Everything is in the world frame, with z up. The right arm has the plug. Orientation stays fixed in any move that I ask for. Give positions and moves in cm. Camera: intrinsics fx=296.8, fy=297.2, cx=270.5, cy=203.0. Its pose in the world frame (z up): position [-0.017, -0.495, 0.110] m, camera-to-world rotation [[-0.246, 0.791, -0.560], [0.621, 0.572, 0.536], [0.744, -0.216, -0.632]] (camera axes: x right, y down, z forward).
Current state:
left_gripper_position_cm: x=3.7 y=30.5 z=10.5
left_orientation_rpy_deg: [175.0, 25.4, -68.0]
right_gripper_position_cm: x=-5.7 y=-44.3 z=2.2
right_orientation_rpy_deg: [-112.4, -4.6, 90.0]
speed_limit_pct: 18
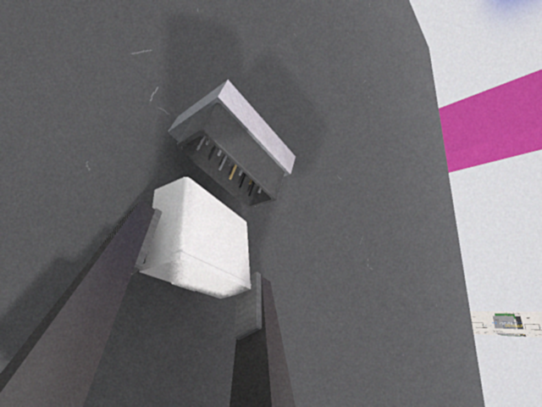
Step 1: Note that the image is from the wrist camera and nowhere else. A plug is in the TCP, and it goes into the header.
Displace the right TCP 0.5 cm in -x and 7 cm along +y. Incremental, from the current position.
x=-0.5 y=7.0 z=0.0
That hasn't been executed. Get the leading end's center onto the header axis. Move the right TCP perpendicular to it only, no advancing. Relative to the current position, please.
x=0.0 y=0.0 z=0.6
